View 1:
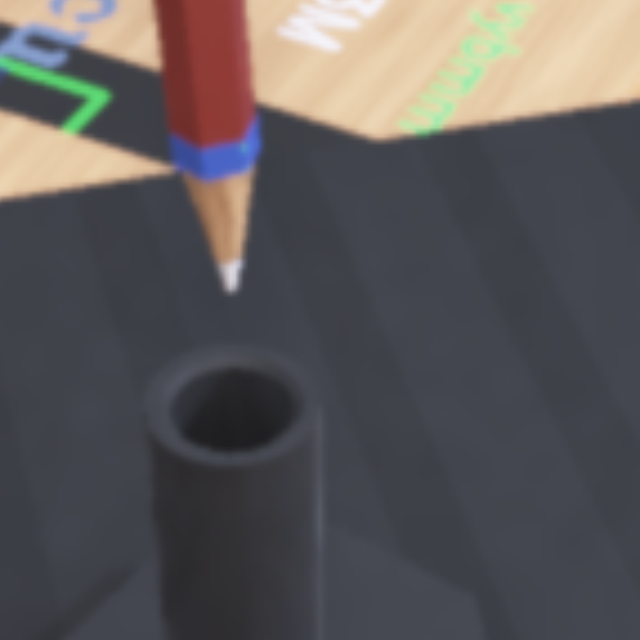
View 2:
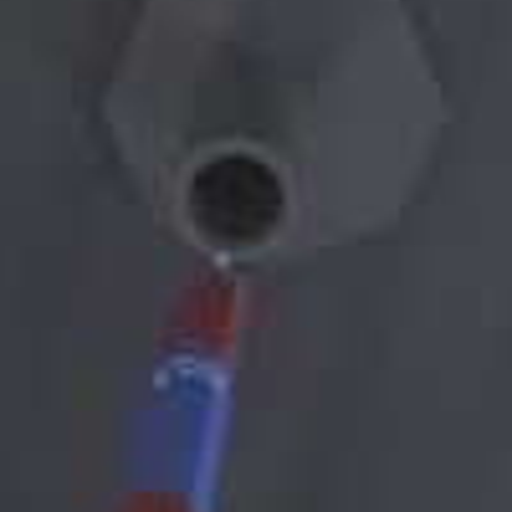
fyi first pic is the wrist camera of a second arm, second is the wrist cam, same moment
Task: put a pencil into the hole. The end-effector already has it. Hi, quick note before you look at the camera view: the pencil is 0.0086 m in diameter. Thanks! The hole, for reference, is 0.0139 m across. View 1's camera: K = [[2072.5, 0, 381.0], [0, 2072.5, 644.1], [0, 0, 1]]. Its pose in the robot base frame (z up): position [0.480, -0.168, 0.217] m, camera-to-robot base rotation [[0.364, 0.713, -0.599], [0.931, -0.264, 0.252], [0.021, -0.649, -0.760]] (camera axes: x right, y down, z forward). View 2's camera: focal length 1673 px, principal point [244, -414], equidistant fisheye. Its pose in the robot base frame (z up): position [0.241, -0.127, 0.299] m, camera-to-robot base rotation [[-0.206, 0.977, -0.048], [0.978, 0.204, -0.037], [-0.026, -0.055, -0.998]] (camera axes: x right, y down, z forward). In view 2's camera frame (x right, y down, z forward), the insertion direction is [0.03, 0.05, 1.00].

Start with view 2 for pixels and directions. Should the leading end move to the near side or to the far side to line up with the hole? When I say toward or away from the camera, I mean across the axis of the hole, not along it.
Near side
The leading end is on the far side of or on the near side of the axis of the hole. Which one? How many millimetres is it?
2.8 mm to the far side
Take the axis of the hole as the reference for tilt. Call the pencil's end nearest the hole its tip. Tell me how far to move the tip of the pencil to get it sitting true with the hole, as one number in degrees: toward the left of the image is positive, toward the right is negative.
2°
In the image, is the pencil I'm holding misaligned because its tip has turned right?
Yes
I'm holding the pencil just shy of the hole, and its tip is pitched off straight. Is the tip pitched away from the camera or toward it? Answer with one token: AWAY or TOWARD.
AWAY
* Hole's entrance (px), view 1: [232, 403]
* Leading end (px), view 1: [231, 287]
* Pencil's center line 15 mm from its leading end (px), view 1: [217, 164]
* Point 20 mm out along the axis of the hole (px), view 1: [225, 260]
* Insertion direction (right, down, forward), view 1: [-0.02, 0.65, 0.76]
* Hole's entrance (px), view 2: [234, 200]
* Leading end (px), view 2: [222, 259]
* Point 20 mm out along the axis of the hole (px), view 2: [230, 244]
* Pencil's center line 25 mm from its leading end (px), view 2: [209, 316]
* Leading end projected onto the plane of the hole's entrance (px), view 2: [227, 217]
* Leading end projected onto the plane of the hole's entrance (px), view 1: [236, 420]
